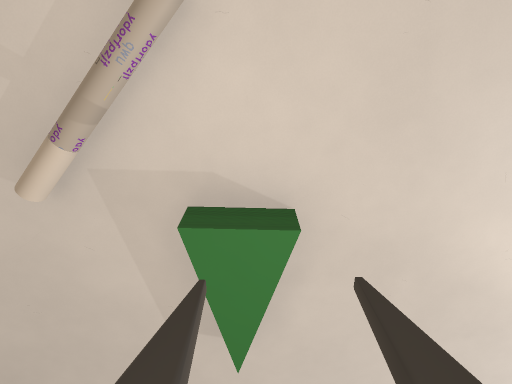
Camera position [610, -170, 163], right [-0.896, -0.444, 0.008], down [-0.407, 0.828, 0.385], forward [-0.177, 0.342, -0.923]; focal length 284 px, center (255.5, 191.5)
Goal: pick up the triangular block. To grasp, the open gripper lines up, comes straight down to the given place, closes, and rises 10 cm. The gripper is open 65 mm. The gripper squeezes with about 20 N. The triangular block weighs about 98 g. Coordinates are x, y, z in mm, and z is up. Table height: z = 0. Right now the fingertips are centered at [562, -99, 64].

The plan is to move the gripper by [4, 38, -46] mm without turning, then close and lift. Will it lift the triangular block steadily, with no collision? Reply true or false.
true

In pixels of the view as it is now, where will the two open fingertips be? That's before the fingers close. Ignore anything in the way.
[188, 275] and [291, 274]
